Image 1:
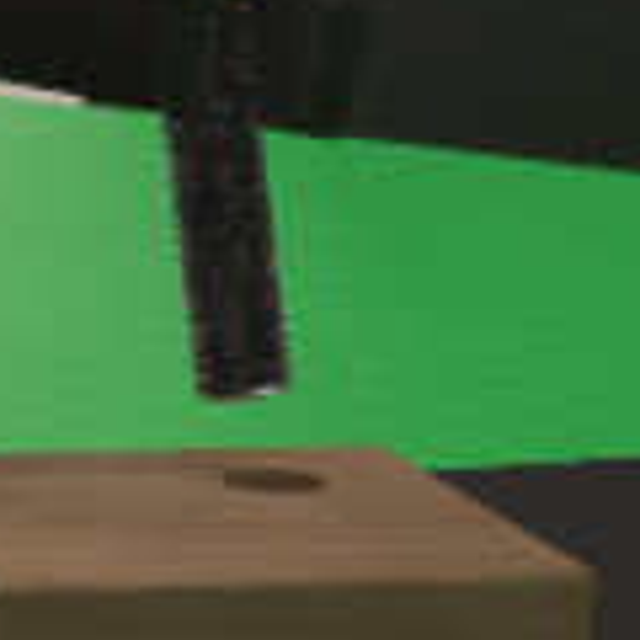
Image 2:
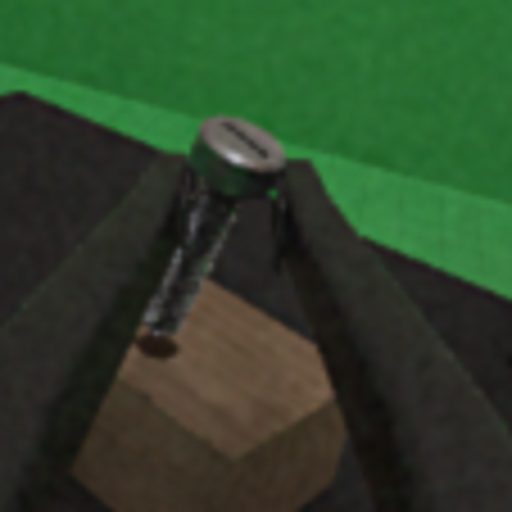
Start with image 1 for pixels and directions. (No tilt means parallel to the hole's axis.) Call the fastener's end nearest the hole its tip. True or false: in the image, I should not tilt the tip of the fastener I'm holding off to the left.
False

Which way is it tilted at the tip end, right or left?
right

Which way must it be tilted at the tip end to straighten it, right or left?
left

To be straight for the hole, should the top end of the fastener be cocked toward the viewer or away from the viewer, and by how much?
Away from the viewer, 6°

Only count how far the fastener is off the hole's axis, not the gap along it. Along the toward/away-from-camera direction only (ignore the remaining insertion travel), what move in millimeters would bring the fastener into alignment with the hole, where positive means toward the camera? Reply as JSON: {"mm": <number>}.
{"mm": 2.0}

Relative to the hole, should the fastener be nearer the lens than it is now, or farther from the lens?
Nearer

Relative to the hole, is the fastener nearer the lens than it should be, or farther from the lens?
Farther

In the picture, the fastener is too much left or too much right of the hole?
Too much left

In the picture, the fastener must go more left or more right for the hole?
More right

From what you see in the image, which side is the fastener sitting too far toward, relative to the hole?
The left
